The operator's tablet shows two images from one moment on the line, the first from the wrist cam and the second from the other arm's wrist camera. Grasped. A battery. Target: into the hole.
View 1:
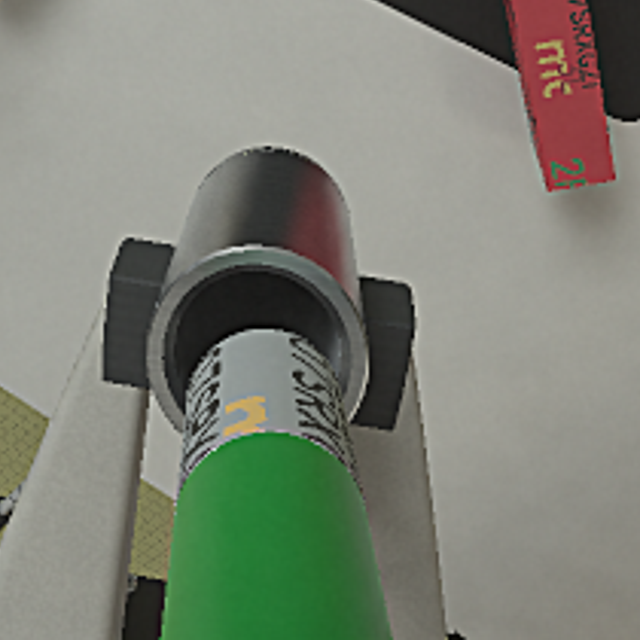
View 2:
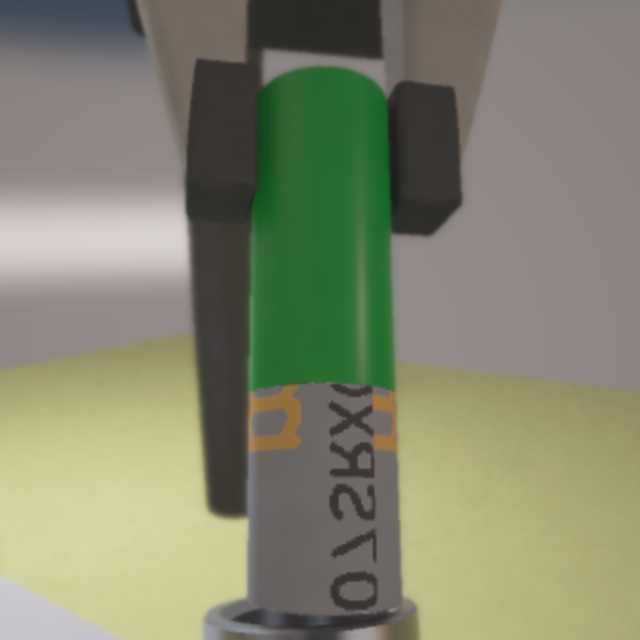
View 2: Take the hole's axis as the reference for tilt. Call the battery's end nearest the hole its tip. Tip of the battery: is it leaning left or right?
Left.

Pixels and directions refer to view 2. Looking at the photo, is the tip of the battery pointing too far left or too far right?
It's pointing too far left.

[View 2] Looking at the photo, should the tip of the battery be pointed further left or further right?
It should be pointed further right.

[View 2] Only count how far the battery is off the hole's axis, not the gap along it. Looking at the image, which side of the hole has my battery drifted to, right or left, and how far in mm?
Right, 2 mm

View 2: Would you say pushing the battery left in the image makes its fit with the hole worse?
No

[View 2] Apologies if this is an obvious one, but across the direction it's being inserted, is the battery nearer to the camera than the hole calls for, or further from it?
nearer

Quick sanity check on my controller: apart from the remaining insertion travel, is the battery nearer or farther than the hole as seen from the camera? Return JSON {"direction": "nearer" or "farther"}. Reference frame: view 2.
{"direction": "nearer"}

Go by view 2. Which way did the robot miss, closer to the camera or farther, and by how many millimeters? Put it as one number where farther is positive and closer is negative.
-5 mm

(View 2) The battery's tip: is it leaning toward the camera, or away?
toward
